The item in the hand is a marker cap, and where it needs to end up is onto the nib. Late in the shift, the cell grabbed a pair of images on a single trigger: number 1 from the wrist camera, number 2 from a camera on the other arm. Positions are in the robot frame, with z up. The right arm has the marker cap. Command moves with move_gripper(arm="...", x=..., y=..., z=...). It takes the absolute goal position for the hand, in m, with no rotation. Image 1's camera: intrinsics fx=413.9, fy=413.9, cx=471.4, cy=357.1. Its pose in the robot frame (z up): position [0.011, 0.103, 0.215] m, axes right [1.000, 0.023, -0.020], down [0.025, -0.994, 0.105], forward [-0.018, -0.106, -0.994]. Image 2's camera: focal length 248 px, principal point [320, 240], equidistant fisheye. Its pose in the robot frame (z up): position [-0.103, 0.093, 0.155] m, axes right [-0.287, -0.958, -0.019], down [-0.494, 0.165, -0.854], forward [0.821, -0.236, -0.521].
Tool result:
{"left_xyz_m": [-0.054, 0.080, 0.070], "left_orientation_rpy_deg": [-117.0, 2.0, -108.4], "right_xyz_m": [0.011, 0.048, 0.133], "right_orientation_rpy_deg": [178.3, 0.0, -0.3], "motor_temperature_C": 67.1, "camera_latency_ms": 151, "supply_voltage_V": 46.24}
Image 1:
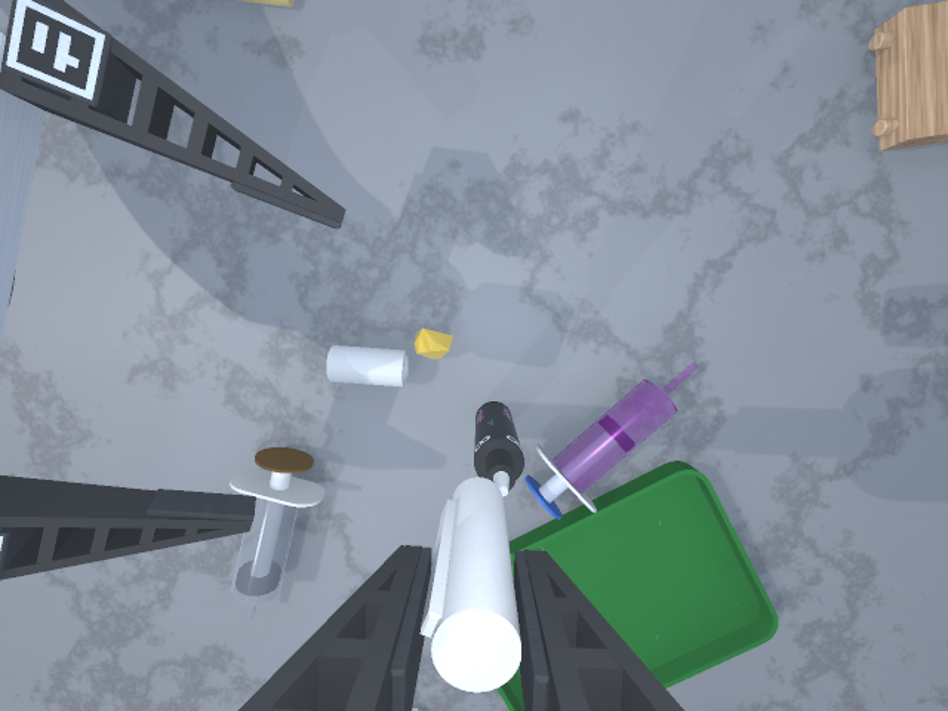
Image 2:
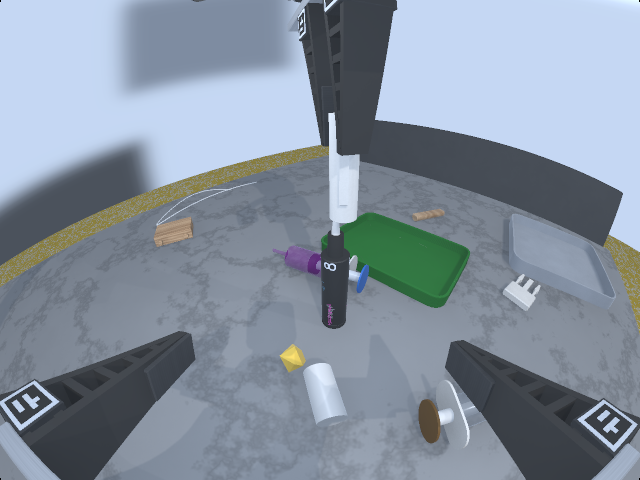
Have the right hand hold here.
move_gripper(arm="right", x=0.011, y=0.048, z=0.133)
